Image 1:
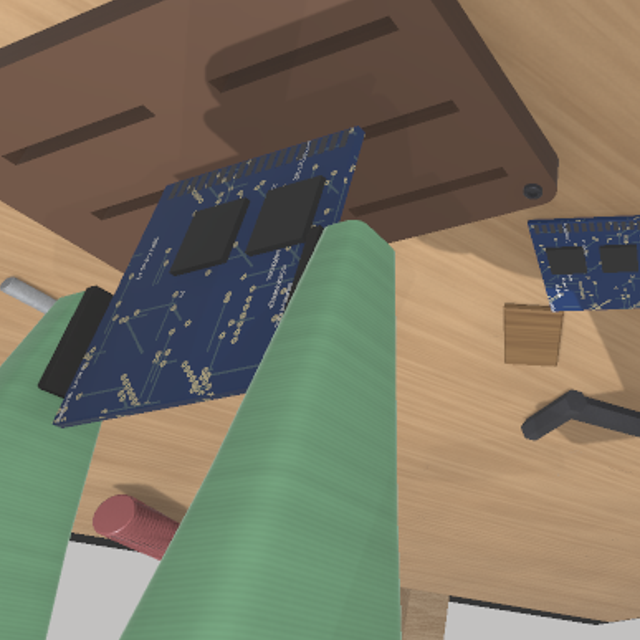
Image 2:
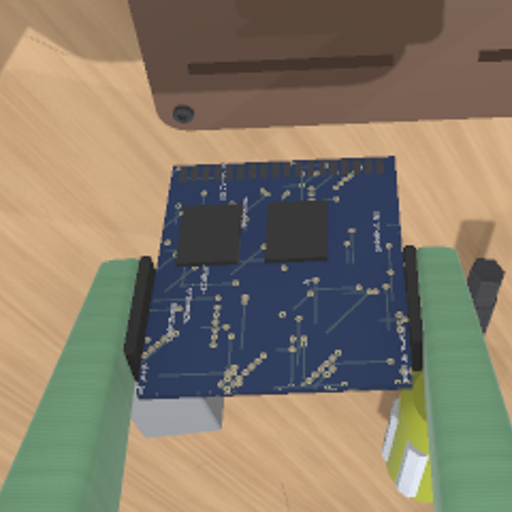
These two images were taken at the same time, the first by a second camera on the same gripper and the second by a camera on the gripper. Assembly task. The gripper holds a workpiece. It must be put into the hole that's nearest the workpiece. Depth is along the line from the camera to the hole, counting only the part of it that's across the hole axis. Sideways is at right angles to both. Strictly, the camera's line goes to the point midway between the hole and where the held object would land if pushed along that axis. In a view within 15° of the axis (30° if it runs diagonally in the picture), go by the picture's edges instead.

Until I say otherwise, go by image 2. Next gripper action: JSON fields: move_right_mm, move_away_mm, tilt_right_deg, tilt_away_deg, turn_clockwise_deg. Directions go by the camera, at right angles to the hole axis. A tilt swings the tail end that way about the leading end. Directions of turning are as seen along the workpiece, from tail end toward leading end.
{"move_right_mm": 0.4, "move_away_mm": -0.1, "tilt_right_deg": 0, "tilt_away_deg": 0, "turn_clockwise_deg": 0}
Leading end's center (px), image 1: (261, 159)
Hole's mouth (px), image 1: (300, 56)
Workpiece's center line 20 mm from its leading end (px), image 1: (221, 261)
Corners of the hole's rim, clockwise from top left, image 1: (208, 81), (388, 15), (399, 30), (221, 93)
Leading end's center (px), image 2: (284, 163)
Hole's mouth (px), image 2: (290, 64)
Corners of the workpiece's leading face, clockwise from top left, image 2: (173, 165), (394, 155), (394, 161), (175, 171)
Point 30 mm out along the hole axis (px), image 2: (285, 183)
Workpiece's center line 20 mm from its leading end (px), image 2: (280, 258)
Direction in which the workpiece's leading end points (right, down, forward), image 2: [-0.02, -0.66, 0.75]
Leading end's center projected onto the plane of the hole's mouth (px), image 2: (288, 64)
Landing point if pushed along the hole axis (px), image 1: (302, 55)

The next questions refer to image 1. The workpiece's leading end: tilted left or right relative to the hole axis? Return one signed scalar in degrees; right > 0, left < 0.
0.1
